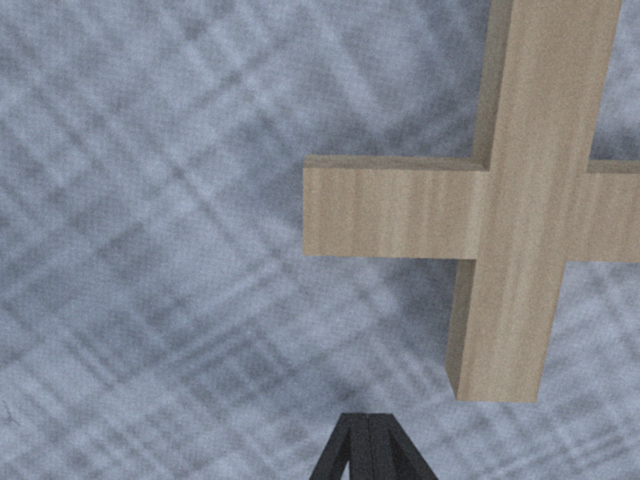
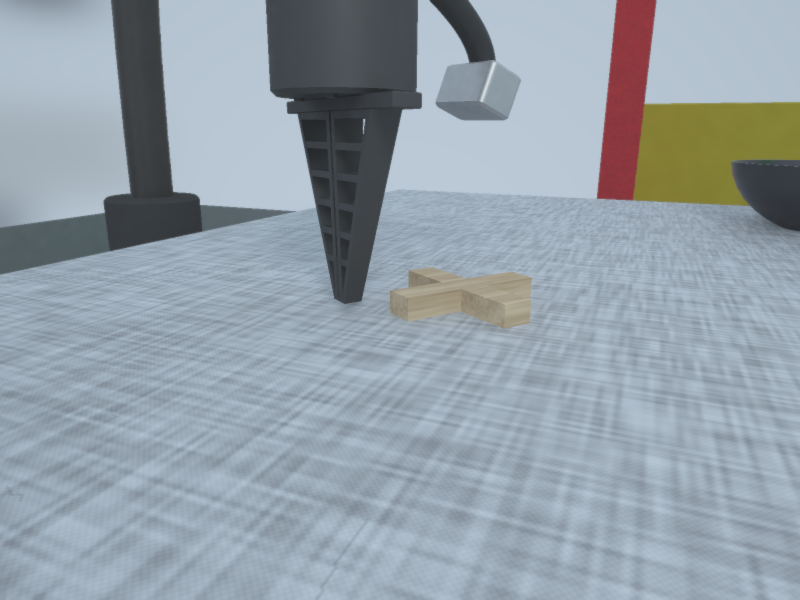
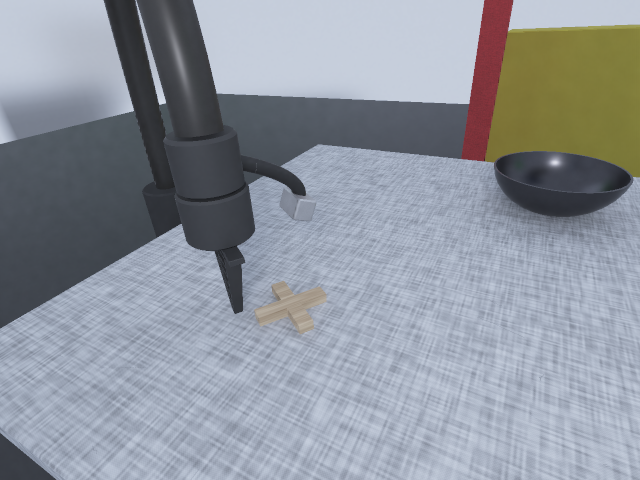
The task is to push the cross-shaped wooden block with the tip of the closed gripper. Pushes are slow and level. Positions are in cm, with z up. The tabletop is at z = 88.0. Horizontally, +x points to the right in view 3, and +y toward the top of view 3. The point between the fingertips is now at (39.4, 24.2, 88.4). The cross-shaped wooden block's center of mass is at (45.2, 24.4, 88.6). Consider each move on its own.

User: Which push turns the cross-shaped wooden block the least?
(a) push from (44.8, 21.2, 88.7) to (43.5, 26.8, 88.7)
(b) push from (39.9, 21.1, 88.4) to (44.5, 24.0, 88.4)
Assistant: (b)
